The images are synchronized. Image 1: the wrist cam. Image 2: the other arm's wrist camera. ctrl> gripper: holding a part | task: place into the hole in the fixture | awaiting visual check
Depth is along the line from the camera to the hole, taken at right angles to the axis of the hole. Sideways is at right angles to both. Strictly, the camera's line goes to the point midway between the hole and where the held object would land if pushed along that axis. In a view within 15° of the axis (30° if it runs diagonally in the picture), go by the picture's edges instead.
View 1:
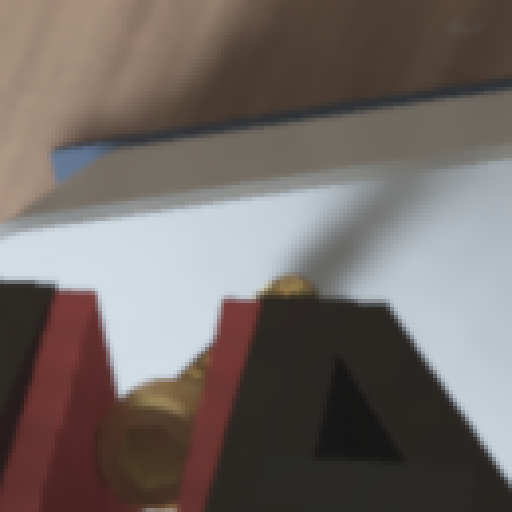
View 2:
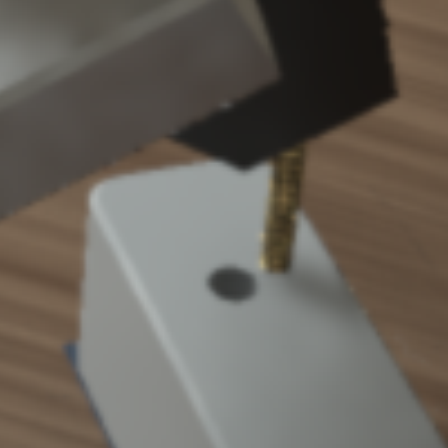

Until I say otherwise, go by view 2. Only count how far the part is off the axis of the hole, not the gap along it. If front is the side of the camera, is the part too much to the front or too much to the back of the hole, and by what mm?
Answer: Too much to the back, 3.2 mm.

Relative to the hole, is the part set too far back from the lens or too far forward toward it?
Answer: Too far back from the lens, 3.2 mm.

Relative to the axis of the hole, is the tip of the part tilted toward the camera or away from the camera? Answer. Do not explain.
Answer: toward

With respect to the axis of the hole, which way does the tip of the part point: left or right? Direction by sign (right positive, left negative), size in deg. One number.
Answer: 1

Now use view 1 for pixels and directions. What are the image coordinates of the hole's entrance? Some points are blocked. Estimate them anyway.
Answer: (336, 385)

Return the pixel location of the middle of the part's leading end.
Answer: (292, 302)

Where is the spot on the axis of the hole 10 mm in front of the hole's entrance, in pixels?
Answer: (306, 446)

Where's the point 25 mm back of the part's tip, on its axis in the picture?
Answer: (152, 455)

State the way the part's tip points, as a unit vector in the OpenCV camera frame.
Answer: [0.05, -0.33, 0.94]

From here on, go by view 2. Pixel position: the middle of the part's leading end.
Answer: (275, 264)

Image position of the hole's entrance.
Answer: (233, 284)

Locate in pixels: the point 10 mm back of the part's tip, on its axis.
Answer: (287, 171)

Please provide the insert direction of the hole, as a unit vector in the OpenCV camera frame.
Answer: [0.05, 0.68, 0.74]

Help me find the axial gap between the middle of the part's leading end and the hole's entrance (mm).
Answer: 0.2 mm

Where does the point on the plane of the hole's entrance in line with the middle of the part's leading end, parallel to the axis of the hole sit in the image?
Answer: (275, 266)

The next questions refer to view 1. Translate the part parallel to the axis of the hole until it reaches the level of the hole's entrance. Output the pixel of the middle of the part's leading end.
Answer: (293, 301)
